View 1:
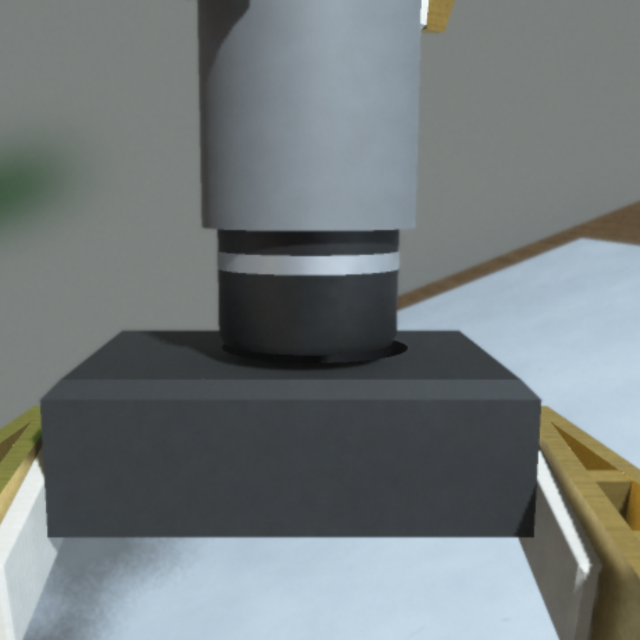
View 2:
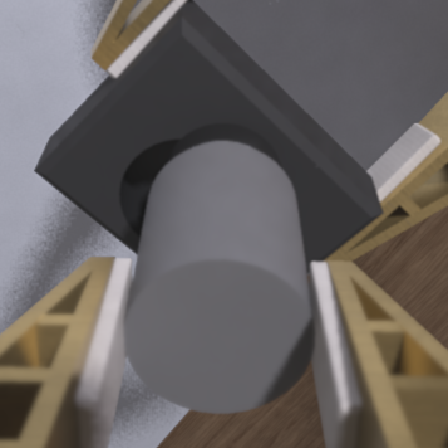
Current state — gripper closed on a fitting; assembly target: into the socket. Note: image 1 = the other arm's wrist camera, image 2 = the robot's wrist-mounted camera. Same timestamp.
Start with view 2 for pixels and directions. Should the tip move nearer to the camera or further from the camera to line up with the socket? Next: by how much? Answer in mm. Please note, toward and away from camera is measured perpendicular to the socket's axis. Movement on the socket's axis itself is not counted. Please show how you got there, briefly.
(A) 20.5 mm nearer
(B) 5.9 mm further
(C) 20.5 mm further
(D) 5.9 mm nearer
View 2: tip at [223, 175], socket at [184, 198]
View 1: tip at [307, 340], socket at [314, 346]
Let g be the gap along the axis, d the offset away from view 2's camera, and s the offset to the right in view 2
s ≈ 6.4 mm
In view 2 it looks -4.5 mm out along the axis: 0.47 g + 0.88 d - 0.04 s = -4.5
In view 1 it looks 0.6 mm out along the axis: 0.99 g + 0.12 d - 0.11 s = 0.6
Solving: g = 2.0 mm, d = -5.9 mm
Final answer: B
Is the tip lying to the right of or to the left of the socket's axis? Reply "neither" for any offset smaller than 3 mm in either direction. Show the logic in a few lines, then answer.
Tip at [223, 175], socket at [184, 198]
Gap along the axis ≈ 2.0 mm
Pushed straight in, it lands at [223, 170]
Its miss has a component of 37.0 px to the right
Scale that way ≈ 5.83 px/mm
Offset = 37.0 / 5.83 = 6.3 mm
Final answer: right
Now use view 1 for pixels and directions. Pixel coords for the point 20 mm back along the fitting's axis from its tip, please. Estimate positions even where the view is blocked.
[308, 157]
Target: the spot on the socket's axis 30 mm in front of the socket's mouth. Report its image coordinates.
[315, 88]
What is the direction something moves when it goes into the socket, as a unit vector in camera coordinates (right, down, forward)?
[0.00, 0.98, 0.20]
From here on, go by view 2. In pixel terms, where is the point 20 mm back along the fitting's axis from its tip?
[221, 235]
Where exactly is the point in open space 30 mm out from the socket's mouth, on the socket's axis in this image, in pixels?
[173, 297]
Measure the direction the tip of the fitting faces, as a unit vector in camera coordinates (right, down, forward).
[0.02, -0.51, 0.86]
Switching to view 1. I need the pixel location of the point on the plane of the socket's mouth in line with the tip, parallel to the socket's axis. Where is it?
[307, 358]
